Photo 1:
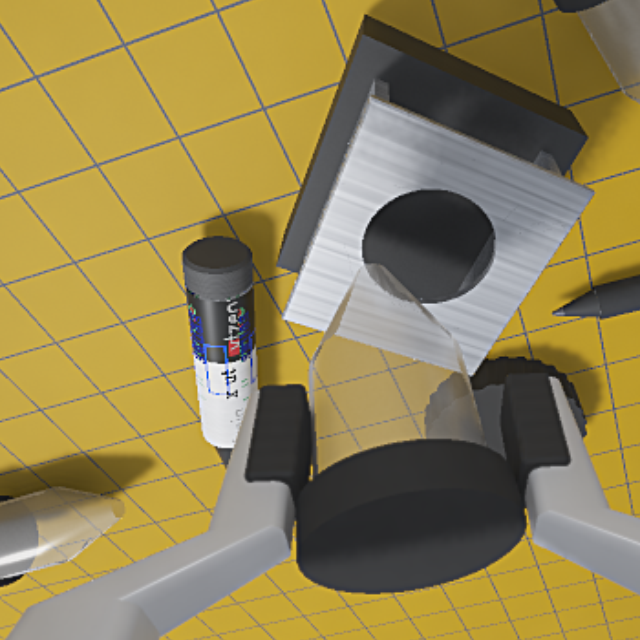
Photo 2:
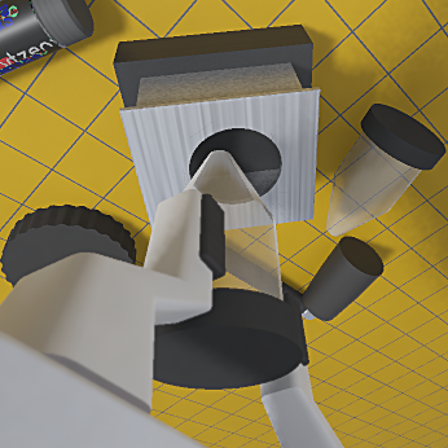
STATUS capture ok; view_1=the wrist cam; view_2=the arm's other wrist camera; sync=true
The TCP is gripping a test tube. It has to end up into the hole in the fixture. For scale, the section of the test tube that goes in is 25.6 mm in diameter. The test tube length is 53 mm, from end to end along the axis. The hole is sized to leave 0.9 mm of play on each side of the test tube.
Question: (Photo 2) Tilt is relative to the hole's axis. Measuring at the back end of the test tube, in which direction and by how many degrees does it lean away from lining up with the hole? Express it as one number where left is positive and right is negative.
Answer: +5.3°
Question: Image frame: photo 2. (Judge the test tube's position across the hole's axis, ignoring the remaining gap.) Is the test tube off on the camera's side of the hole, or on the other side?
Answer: the camera's side
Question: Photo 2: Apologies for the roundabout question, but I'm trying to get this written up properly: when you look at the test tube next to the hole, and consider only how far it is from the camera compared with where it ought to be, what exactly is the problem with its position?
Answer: It's too close to the camera
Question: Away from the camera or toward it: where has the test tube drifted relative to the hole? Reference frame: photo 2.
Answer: Toward it
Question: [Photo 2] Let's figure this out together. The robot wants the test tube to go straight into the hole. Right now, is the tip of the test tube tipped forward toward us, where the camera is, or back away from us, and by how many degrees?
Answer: Forward toward us, 9.1 degrees.
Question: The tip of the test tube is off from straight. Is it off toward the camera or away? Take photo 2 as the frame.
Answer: toward
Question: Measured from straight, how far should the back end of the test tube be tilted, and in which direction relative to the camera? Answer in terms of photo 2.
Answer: 9.1°, toward the camera
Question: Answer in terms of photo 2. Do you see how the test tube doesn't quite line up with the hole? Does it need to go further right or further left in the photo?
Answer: It needs to go further right.
